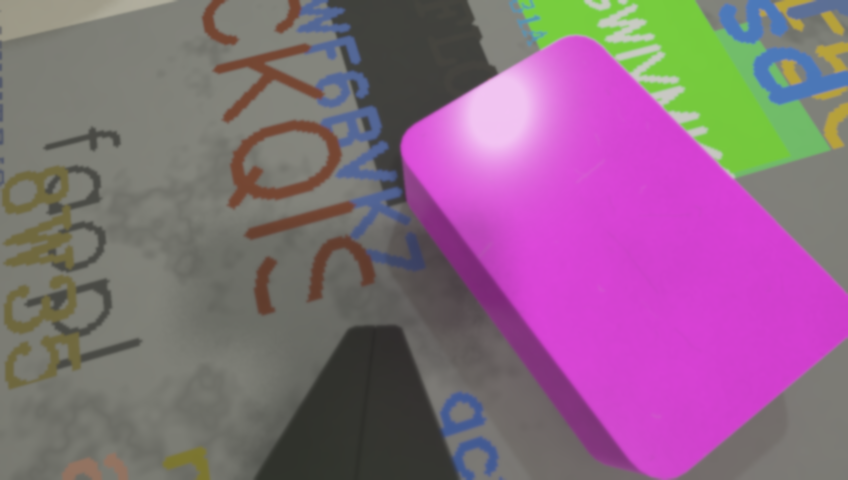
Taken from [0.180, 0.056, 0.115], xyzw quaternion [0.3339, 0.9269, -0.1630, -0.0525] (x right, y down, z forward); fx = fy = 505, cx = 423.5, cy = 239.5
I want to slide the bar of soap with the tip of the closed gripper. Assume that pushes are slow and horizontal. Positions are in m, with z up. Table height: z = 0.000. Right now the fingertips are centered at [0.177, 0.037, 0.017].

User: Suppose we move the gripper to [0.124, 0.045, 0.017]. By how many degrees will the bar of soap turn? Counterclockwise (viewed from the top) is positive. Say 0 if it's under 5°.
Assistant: -15

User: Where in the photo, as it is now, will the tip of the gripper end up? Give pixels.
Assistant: [597, 196]

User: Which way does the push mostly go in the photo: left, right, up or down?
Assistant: right
